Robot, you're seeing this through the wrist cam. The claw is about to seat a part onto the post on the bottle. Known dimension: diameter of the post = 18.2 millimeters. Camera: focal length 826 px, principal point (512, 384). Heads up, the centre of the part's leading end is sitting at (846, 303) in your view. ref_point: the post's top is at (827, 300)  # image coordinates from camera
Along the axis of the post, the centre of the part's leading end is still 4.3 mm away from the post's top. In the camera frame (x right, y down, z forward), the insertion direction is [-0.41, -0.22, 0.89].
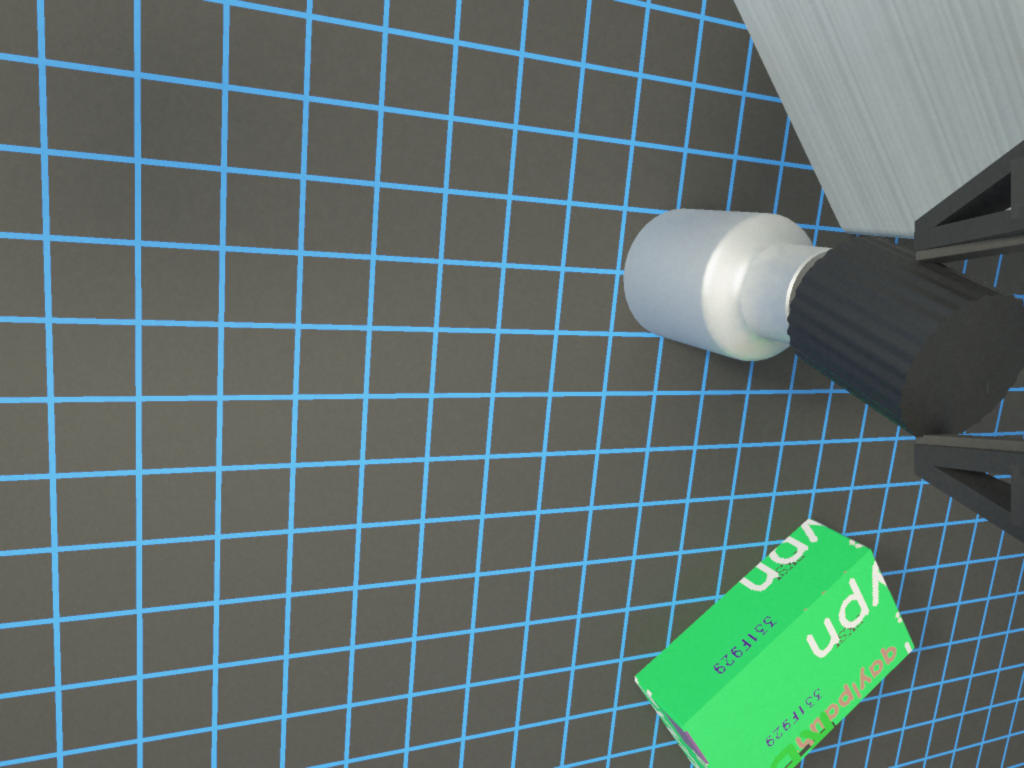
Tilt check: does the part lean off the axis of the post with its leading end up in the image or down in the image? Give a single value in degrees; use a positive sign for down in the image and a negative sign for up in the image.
-15
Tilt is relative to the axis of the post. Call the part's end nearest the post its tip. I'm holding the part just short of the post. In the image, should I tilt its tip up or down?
Down
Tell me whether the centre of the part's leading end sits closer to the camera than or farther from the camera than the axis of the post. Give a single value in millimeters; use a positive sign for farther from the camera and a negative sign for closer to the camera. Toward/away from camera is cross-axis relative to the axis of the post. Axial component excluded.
0.0
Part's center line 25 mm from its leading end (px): (963, 368)
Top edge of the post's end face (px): (839, 249)
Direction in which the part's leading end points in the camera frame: [-0.36, -0.46, 0.81]
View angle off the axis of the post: 45 degrees
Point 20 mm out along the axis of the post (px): (923, 317)
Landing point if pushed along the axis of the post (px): (827, 299)
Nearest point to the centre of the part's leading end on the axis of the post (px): (846, 303)
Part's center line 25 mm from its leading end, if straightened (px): (978, 326)
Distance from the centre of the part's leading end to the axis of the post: 0.1 mm
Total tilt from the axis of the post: 15 degrees
